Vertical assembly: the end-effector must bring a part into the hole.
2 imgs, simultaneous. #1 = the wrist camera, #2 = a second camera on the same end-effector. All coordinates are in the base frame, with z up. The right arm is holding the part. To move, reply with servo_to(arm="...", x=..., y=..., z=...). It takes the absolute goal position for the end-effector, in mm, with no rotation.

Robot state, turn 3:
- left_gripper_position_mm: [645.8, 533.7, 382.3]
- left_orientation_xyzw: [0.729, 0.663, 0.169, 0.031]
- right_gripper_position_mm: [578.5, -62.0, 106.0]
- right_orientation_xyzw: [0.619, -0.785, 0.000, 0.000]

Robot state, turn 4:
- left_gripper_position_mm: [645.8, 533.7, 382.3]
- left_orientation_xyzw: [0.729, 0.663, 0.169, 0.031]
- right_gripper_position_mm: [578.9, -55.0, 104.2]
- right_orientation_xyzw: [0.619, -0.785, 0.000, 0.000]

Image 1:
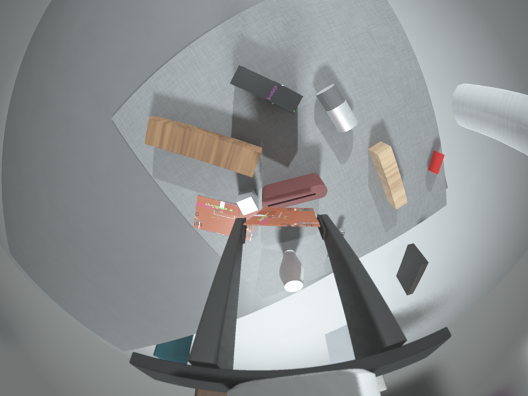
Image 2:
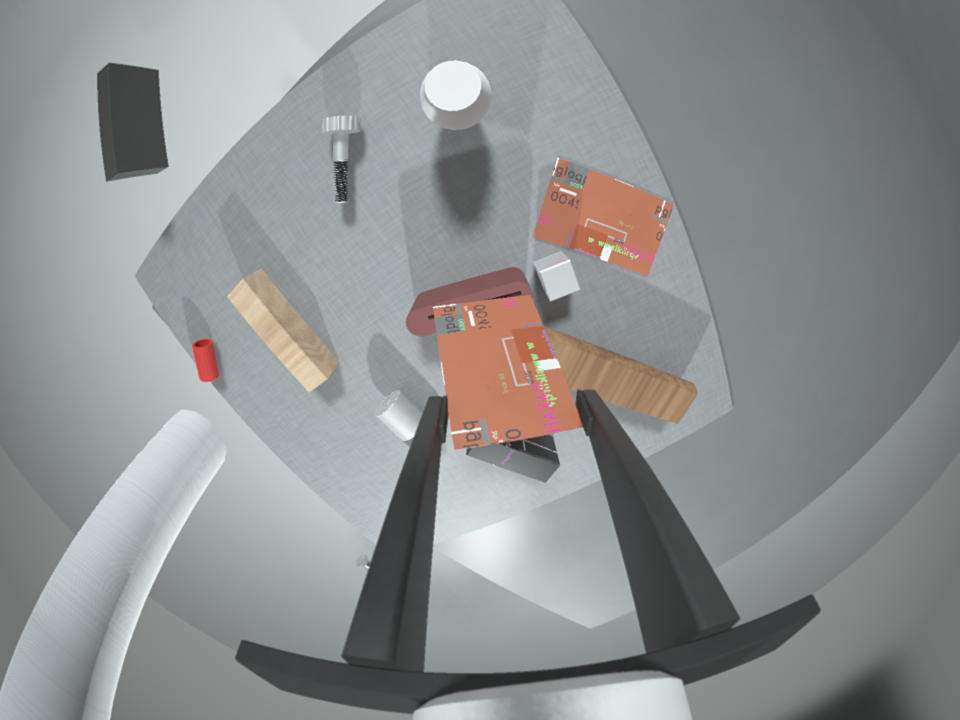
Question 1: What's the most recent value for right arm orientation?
[0.619, -0.785, 0.000, 0.000]
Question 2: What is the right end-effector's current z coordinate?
104.2
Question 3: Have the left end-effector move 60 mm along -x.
servo_to(arm="left", x=585.8, y=533.7, z=382.3)
